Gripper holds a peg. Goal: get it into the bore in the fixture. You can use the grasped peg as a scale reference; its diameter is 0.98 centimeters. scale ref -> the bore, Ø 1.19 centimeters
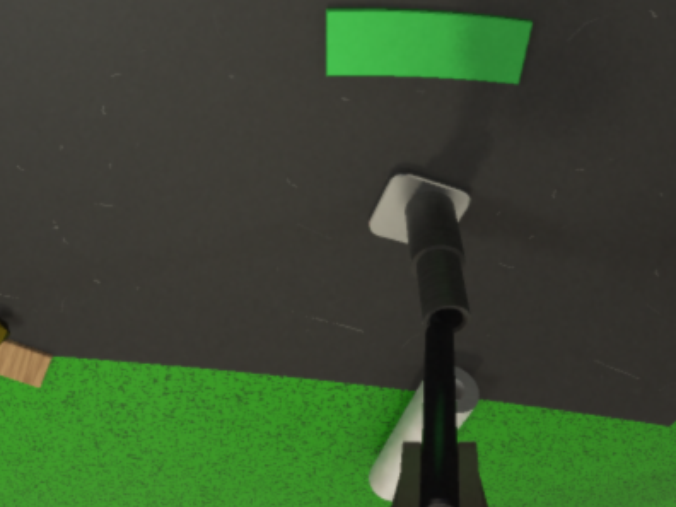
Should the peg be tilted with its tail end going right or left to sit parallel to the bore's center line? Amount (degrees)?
4.1° right
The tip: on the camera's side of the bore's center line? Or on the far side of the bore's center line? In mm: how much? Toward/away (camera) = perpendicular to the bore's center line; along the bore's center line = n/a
3.2 mm to the far side
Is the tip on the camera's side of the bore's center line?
No
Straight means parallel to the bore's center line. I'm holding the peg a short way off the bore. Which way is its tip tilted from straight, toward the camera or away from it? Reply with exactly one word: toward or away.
away
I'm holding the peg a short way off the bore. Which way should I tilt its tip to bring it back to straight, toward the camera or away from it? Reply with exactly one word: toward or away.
toward
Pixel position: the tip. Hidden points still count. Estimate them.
(439, 332)
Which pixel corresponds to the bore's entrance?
(447, 321)
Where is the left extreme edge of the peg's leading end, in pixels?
(427, 333)
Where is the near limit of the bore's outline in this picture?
(445, 310)
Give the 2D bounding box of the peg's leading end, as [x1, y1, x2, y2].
[427, 322, 451, 342]
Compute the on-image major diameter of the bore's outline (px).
34
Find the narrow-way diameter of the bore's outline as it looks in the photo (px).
22
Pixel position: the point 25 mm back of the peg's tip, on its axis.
(439, 375)
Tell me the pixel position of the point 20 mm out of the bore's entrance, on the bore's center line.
(454, 367)
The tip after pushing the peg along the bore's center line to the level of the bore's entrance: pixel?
(439, 328)
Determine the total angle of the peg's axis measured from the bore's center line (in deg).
18.2
